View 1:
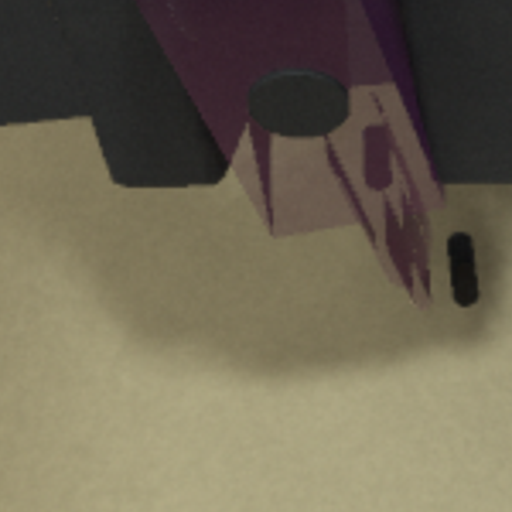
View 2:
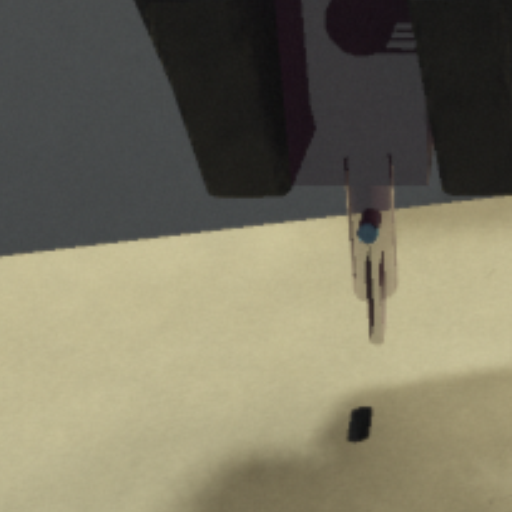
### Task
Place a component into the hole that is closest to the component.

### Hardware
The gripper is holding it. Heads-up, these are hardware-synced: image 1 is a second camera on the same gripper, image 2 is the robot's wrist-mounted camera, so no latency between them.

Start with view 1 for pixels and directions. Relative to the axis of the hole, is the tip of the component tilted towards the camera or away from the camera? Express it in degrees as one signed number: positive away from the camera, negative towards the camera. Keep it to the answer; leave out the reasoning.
-2

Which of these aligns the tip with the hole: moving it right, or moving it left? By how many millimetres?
Right, 3.3 mm

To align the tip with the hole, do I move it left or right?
Right

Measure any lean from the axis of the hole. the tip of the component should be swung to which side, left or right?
left

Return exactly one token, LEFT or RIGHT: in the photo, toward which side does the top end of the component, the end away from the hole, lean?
LEFT

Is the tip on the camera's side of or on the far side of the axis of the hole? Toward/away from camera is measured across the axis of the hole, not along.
Camera's side

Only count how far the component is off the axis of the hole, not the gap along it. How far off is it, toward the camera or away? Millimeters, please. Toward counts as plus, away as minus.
+5.0 mm
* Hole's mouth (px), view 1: [462, 268]
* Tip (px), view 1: [421, 276]
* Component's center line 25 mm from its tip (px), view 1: [323, 65]
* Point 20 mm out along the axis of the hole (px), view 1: [431, 117]
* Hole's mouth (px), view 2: [360, 423]
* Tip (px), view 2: [378, 331]
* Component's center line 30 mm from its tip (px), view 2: [359, 29]
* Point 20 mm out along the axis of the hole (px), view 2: [319, 233]
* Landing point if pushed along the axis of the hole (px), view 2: [391, 396]
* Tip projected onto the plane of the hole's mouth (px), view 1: [433, 326]
